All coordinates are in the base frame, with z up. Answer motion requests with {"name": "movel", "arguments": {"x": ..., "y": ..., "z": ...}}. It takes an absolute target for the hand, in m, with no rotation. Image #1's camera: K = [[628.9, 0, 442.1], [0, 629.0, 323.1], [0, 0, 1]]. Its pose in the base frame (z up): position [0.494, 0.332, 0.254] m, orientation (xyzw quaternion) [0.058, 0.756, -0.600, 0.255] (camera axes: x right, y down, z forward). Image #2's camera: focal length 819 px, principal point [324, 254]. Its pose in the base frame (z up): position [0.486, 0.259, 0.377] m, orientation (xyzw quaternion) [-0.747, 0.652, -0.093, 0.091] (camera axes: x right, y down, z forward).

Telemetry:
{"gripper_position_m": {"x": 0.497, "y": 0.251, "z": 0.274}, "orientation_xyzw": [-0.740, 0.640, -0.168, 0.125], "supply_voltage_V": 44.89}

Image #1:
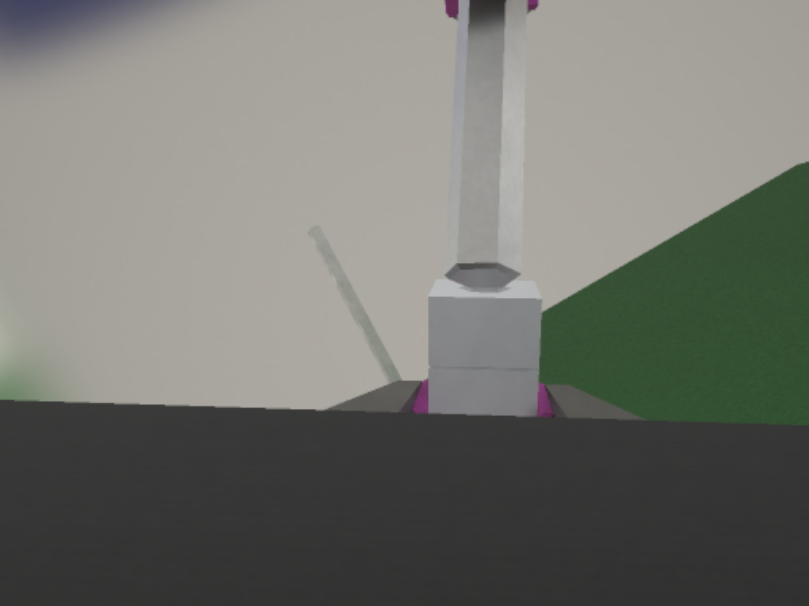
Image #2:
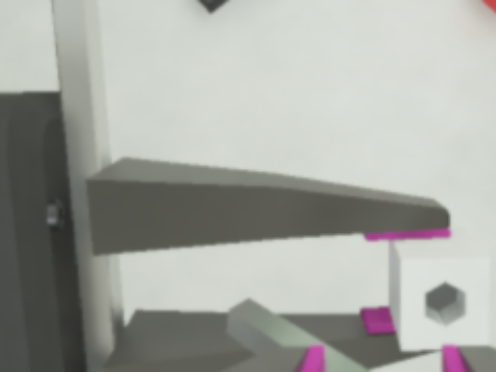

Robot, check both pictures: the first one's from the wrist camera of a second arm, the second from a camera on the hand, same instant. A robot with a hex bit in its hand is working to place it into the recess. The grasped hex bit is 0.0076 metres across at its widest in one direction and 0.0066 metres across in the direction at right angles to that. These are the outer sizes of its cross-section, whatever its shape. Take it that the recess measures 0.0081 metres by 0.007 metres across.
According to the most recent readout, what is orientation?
[-0.740, 0.640, -0.168, 0.125]
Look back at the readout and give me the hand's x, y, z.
{"x": 0.497, "y": 0.251, "z": 0.274}
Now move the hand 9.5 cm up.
{"name": "movel", "arguments": {"x": 0.497, "y": 0.251, "z": 0.369}}
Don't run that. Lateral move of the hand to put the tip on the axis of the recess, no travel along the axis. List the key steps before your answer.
Now at {"x": 0.497, "y": 0.251, "z": 0.274}
Move by {"x": 0.005, "y": -0.033, "z": 0.001}
x: 0.497 + 0.005 = 0.502
y: 0.251 - 0.033 = 0.218
z: 0.274 + 0.001 = 0.275
Final answer: {"name": "movel", "arguments": {"x": 0.502, "y": 0.218, "z": 0.275}}
